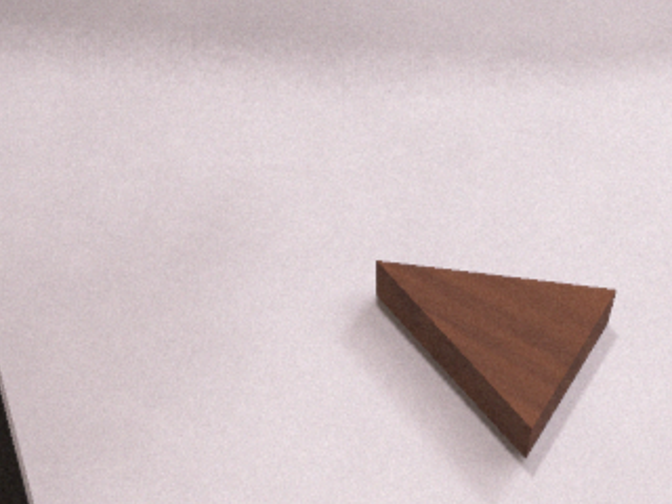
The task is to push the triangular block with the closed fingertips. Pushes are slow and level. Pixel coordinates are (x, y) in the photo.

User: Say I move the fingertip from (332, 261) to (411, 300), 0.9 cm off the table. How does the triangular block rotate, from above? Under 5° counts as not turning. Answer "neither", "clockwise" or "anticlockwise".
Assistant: neither
